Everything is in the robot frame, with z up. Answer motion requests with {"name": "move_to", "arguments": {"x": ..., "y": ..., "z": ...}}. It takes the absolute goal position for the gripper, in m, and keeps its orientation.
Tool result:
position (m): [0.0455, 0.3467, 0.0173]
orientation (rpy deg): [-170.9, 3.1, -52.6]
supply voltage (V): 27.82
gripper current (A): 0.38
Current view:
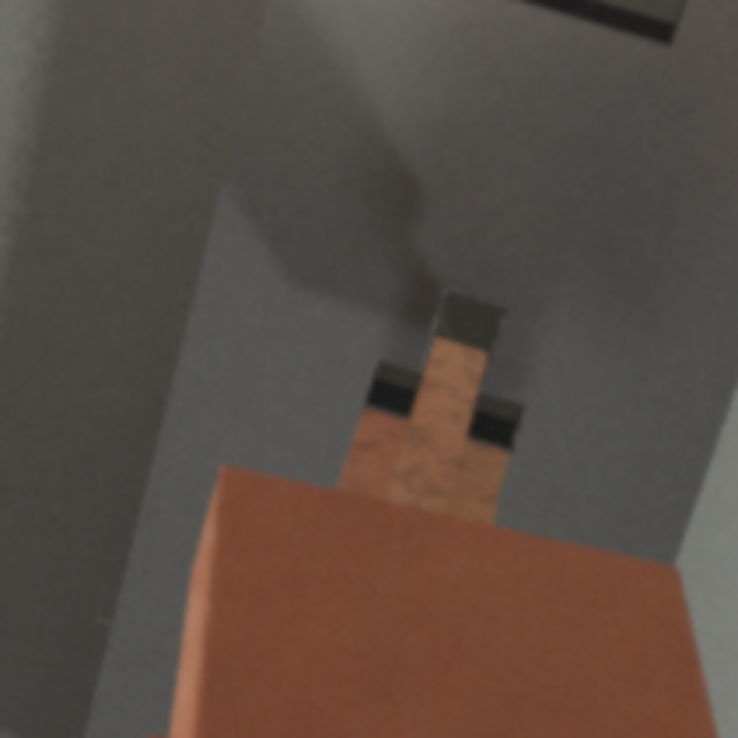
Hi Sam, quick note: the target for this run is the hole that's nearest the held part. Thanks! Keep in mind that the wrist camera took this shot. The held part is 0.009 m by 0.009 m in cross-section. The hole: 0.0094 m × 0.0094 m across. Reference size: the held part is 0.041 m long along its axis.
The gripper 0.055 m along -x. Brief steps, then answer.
Now at [0.0455, 0.3467, 0.0173]
Move by [-0.0550, 0.0000, 0.0000]
x: 0.0455 - 0.0550 = -0.0095
y: 0.3467 + 0.0000 = 0.3467
z: 0.0173 + 0.0000 = 0.0173
=> {"name": "move_to", "arguments": {"x": -0.0095, "y": 0.3467, "z": 0.0173}}
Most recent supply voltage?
27.82 V
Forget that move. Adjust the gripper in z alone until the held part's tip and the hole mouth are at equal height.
{"name": "move_to", "arguments": {"x": 0.0455, "y": 0.3467, "z": 0.0120}}
